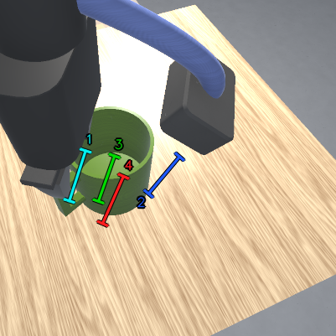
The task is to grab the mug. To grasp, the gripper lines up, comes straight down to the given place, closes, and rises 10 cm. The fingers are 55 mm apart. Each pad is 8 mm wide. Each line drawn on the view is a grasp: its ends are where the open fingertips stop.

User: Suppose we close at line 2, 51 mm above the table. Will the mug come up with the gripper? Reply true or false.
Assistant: false
